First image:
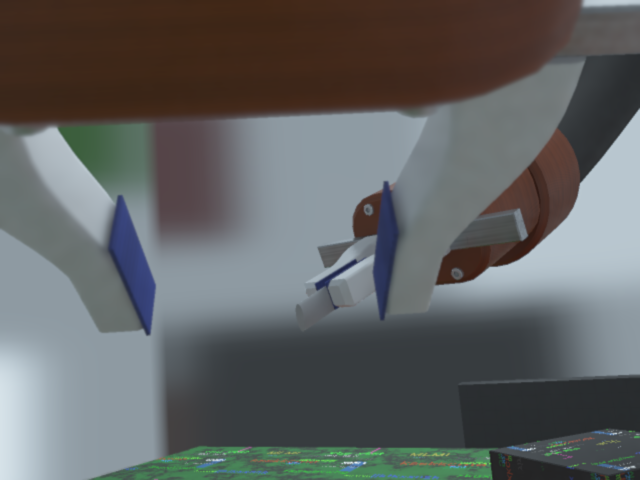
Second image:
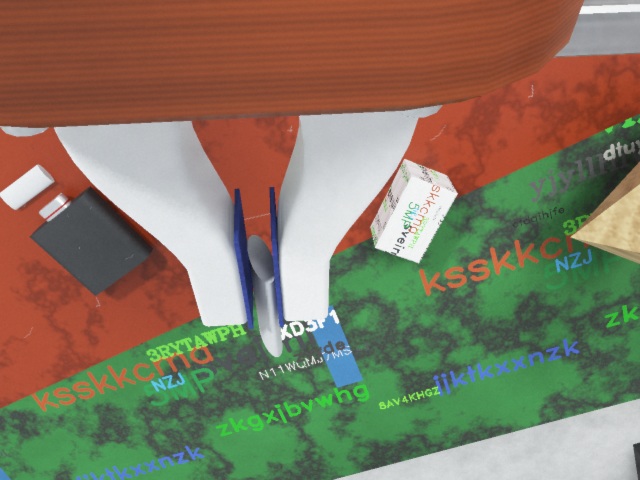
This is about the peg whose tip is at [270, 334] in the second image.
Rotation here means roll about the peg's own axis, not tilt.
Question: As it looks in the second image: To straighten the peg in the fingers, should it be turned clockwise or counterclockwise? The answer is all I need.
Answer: clockwise
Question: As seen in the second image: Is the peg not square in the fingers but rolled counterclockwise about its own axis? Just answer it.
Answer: yes
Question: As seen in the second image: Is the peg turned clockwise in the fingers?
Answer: no
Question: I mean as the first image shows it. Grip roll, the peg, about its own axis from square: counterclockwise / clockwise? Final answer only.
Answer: clockwise
